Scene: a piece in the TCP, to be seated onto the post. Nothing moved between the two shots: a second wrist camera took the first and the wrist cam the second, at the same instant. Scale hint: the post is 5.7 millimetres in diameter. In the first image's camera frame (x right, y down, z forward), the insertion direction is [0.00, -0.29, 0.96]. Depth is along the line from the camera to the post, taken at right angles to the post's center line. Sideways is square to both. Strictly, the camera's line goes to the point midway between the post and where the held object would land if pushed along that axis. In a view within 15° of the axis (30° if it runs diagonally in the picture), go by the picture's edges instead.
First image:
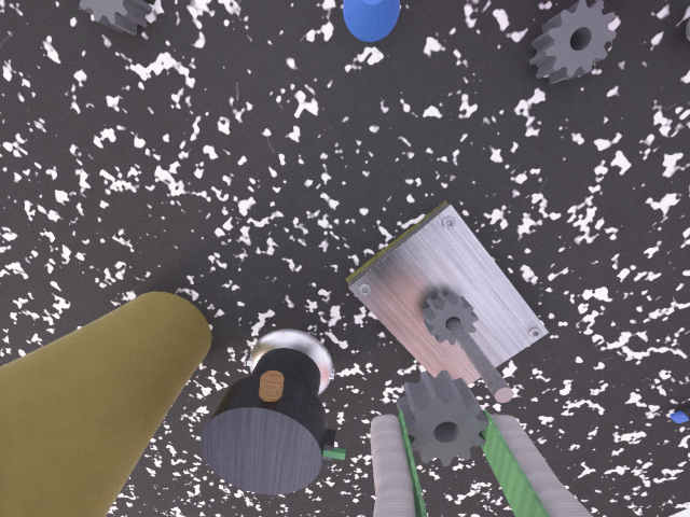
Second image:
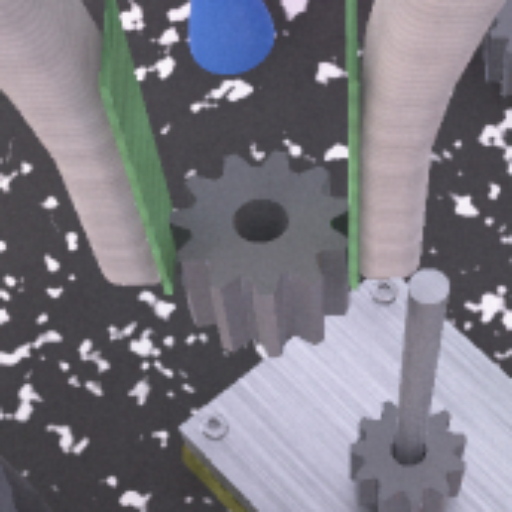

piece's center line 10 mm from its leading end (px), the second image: [261, 226]
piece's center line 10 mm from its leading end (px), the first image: [445, 429]
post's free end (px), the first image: [504, 395]
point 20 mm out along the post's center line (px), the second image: [444, 159]
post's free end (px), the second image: [428, 286]
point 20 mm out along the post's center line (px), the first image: [548, 457]
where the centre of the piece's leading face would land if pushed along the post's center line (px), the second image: [270, 296]
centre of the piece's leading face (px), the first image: [433, 402]
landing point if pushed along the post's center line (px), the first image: [432, 398]

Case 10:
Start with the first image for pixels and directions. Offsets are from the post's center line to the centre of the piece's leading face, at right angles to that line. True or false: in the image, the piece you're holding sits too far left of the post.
True

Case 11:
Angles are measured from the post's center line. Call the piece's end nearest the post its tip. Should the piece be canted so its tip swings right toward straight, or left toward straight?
Right

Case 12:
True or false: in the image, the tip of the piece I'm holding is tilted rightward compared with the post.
False
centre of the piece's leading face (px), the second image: [269, 288]
